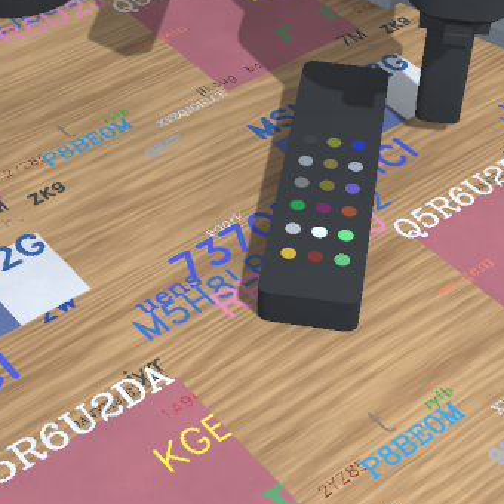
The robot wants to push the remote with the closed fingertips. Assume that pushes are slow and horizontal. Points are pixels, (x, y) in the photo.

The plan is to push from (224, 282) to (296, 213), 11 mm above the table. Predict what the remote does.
It slides, and turns counterclockwise by about 15° (seen from above).
